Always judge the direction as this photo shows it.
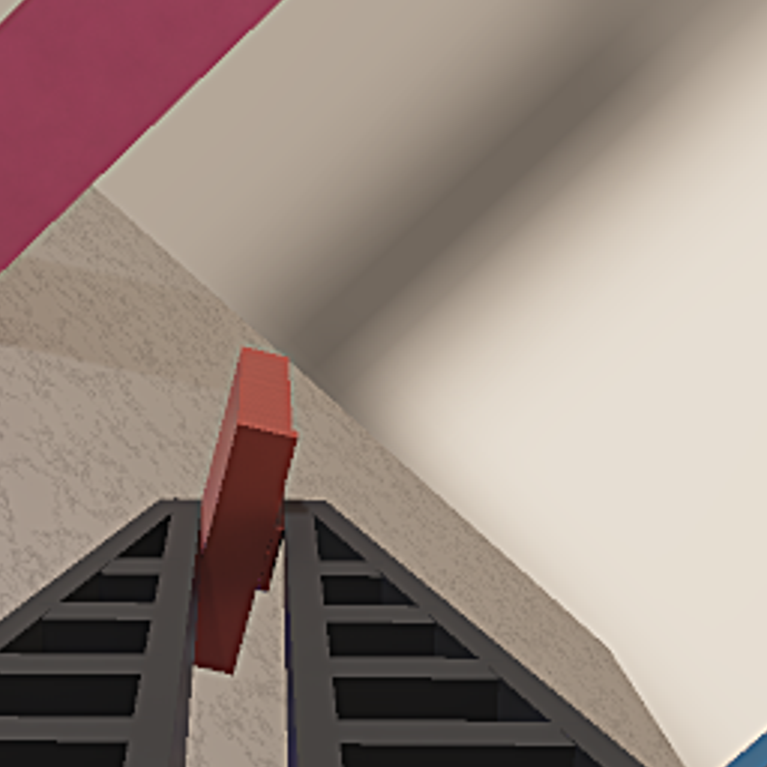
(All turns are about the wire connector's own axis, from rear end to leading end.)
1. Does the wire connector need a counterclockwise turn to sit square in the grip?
Yes
